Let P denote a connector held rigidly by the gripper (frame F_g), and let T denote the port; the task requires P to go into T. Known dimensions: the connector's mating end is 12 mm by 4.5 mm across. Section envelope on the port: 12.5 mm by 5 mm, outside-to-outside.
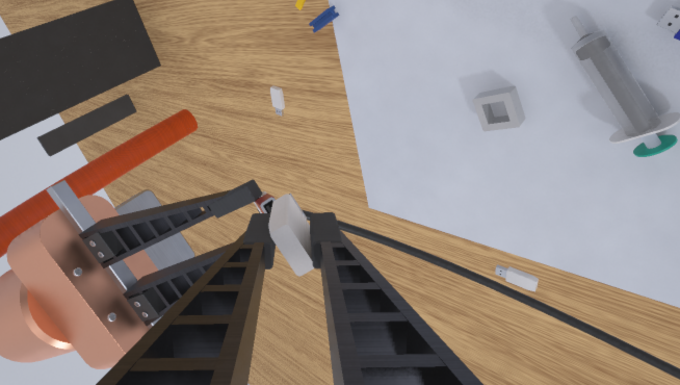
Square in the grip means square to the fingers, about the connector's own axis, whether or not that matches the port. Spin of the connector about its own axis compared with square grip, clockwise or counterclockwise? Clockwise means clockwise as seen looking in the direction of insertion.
counterclockwise
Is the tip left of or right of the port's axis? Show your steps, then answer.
Tip at (293, 208), port at (274, 214)
Gap along the axis ≈ 23.7 mm
Pushed straight in, it lands at (281, 201)
Its miss has a component of 6.4 px right
Scale that way ≈ 2.19 px/mm
Offset = 6.4 / 2.19 = 2.9 mm
=> right
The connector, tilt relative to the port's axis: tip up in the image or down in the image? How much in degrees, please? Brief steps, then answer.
Tip at (293, 208)
30 mm back along its center line: (293, 236)
If it were straight, that would be at (316, 220)
The difference has a component of 15.0 px down in the image
At about 3.08 px/mm, that's 15.0 / 3.08 = 4.9 mm
Its back end leans asin(4.9 / 30) = 9° that way, so its tip points up in the image
=> up, 9°
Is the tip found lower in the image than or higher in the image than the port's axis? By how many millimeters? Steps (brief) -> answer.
Tip at (293, 208), port at (274, 214)
Gap along the axis ≈ 23.7 mm
Pushed straight in, it lands at (281, 201)
Its miss has a component of 12.8 px up in the image
Scale that way ≈ 2.22 px/mm
Offset = 12.8 / 2.22 = 5.8 mm
=> higher, 5.8 mm
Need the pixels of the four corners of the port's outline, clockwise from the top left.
(262, 205), (272, 199), (286, 222), (277, 228)
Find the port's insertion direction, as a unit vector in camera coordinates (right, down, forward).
[-0.26, -0.05, 0.97]
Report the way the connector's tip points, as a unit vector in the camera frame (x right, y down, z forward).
[-0.01, -0.21, 0.98]
